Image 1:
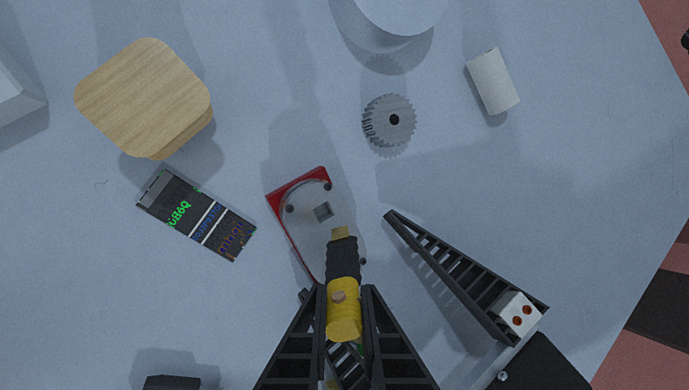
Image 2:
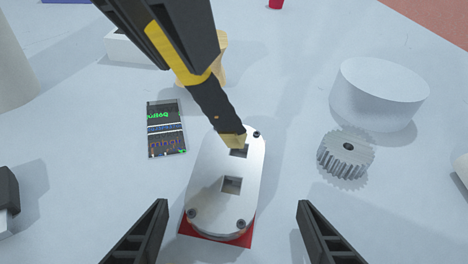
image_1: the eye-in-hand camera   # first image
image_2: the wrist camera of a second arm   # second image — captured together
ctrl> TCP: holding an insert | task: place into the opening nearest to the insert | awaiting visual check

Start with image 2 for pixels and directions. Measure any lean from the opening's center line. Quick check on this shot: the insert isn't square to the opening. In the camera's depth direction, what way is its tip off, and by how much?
Toward the camera, 2°
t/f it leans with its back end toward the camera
false
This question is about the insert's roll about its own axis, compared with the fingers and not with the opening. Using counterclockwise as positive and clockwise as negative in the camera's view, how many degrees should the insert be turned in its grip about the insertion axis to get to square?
-17°
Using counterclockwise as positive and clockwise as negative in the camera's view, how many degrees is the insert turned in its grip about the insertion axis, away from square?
+17°
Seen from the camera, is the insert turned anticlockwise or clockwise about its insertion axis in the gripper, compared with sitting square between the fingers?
Anticlockwise
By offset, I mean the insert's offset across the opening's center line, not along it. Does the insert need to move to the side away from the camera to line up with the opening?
Yes
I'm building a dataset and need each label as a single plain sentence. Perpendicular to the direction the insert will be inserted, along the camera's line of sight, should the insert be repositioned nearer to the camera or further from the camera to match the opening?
It should be repositioned further from the camera.
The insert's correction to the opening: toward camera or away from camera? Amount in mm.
Away from camera, 6 mm.
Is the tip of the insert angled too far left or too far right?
Too far right
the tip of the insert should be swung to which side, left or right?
left
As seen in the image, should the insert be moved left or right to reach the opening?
Right
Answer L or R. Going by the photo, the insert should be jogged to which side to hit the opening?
R
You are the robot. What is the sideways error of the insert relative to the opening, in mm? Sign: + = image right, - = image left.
-1 mm
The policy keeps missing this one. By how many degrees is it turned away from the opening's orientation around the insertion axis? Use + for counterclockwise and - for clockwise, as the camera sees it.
-6°
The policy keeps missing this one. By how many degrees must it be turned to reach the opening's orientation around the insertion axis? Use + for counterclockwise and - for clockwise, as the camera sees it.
6°
